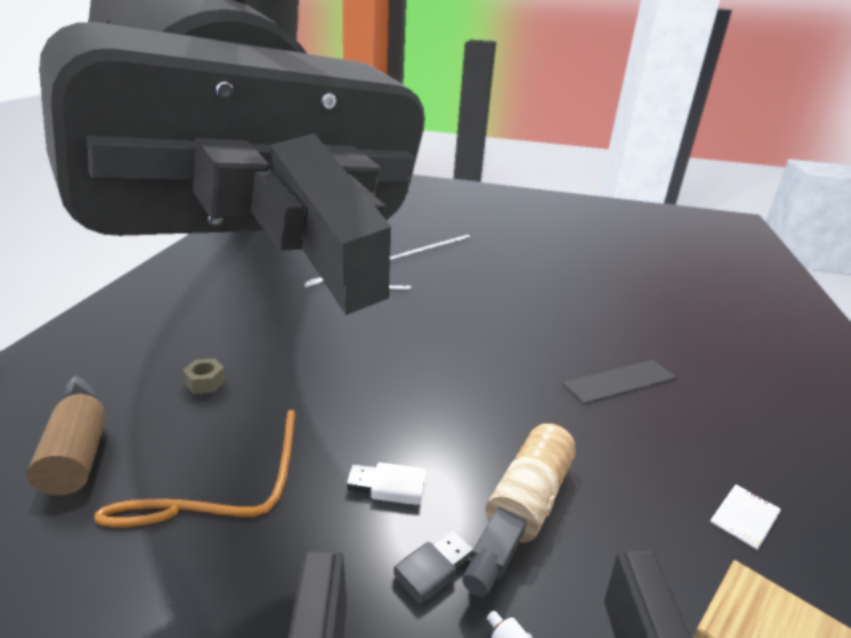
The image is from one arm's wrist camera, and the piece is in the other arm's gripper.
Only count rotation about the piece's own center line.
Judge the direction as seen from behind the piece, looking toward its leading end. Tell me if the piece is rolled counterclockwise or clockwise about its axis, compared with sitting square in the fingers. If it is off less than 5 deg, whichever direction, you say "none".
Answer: Clockwise

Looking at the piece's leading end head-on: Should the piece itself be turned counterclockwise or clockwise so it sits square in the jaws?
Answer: Clockwise

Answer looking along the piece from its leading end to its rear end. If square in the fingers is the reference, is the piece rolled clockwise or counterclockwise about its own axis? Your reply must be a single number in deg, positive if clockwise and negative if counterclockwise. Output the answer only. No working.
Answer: -18
